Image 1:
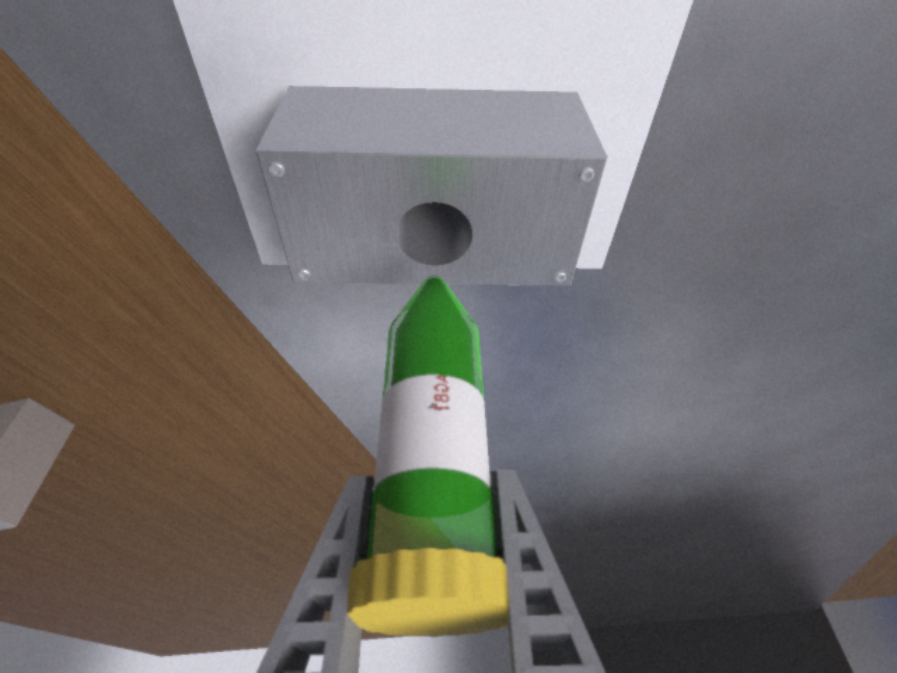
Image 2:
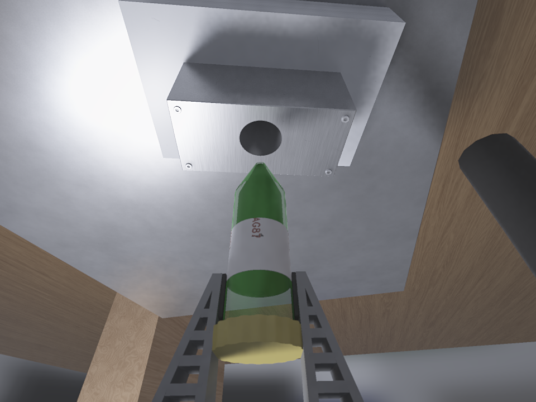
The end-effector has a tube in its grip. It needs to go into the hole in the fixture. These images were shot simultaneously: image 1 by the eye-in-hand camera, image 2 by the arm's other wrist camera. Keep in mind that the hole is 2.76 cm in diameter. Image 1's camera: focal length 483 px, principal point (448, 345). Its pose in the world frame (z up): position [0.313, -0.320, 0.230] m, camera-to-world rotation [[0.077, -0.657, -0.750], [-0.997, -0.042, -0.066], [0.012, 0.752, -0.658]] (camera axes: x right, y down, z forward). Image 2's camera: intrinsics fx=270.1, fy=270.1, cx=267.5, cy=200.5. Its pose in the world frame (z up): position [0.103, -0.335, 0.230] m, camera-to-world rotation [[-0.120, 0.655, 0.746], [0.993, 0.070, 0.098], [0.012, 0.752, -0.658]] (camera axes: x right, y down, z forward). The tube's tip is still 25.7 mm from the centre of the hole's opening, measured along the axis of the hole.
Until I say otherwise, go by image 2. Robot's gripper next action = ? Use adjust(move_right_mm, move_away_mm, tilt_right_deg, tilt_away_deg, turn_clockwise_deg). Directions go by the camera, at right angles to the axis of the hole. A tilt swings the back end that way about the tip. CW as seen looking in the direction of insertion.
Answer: adjust(0.0, -0.3, 0, 0, 0)
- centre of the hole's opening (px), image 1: (434, 235)
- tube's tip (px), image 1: (434, 282)
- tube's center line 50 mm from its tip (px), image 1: (433, 412)
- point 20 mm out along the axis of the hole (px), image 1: (434, 271)
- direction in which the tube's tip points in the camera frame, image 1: [-0.01, -0.75, 0.66]
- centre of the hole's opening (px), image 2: (260, 139)
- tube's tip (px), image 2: (260, 166)
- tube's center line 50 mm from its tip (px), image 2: (259, 238)
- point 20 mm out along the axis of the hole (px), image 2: (260, 159)
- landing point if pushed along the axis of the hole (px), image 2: (260, 139)
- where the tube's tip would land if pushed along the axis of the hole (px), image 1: (434, 235)
